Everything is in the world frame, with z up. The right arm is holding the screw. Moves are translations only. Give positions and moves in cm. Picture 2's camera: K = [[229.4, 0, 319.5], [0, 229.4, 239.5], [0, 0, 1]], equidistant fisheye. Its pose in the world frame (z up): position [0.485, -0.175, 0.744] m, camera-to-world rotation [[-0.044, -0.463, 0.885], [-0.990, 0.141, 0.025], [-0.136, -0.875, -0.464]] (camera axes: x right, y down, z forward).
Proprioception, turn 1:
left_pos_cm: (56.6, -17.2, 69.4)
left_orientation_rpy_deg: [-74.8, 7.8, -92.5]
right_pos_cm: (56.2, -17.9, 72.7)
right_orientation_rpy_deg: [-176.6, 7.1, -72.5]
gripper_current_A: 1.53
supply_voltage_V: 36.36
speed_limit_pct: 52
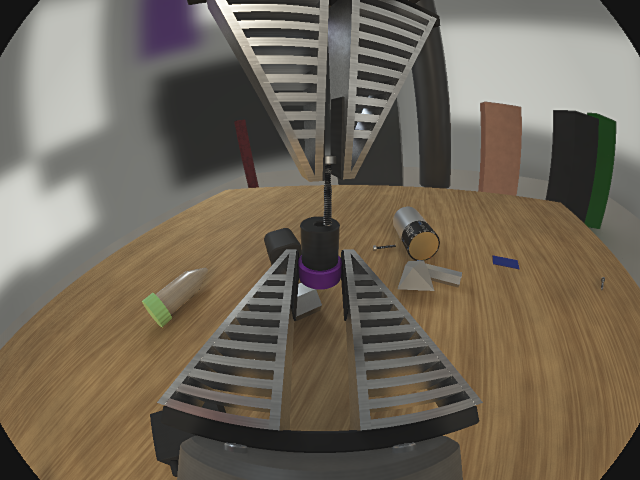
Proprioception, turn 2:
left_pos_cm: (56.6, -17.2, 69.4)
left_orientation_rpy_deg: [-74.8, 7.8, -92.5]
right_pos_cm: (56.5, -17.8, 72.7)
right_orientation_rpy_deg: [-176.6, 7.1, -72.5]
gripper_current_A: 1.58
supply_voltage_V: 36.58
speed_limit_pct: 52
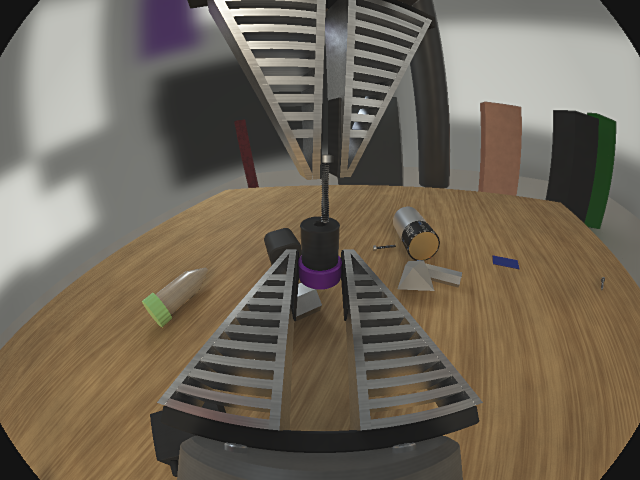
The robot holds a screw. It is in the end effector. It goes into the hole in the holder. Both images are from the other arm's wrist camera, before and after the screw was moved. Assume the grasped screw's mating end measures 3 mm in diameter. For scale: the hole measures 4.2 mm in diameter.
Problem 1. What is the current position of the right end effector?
(56.5, -17.8, 72.7)

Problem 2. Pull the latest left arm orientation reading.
[-74.8, 7.8, -92.5]

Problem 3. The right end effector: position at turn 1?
(56.2, -17.9, 72.7)

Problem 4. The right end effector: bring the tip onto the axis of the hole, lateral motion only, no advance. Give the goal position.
(56.5, -17.6, 72.7)

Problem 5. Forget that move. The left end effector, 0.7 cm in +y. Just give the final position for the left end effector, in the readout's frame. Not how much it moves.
(56.6, -16.5, 69.4)
